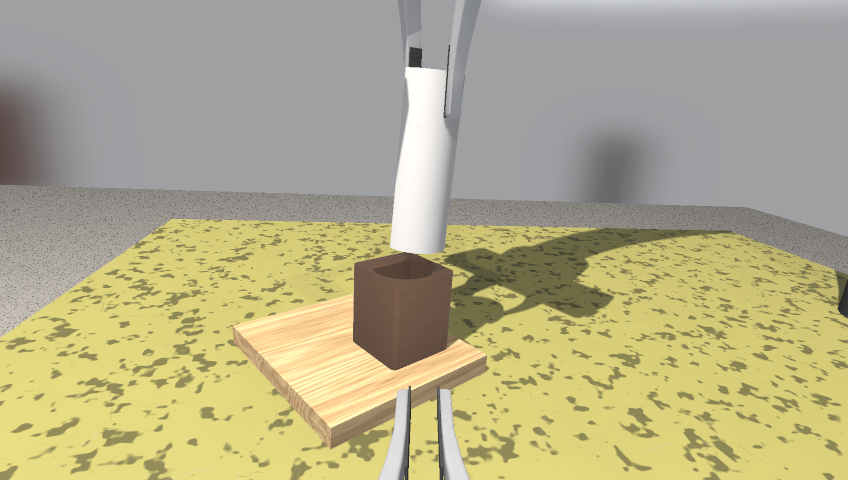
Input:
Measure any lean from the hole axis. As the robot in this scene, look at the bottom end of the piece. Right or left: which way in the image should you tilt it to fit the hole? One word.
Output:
right
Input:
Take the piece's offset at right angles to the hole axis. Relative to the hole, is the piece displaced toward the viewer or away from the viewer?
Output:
Away from the viewer
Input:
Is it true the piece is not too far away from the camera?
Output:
No
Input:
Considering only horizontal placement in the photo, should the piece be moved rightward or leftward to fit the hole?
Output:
It should be moved leftward.
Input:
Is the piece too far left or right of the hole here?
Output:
right
